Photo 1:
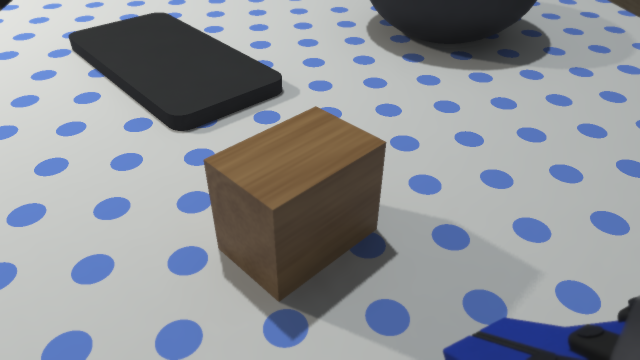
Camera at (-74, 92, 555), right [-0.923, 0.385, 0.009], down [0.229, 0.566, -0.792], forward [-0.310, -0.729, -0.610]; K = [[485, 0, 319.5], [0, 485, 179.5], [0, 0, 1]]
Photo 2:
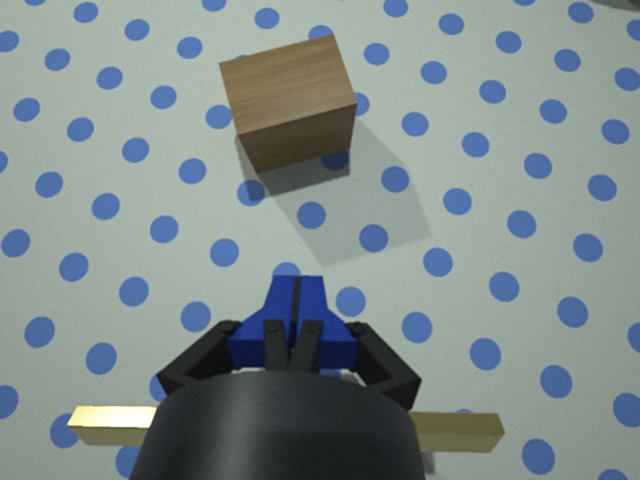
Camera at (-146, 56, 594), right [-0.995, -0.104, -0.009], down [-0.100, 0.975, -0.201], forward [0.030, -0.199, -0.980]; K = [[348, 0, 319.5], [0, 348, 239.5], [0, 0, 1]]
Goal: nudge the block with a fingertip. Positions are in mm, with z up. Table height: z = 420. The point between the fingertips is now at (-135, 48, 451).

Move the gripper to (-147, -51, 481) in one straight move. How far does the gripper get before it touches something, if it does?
All the way

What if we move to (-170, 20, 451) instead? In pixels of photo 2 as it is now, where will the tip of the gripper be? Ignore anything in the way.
(388, 231)

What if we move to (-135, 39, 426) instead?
(304, 274)
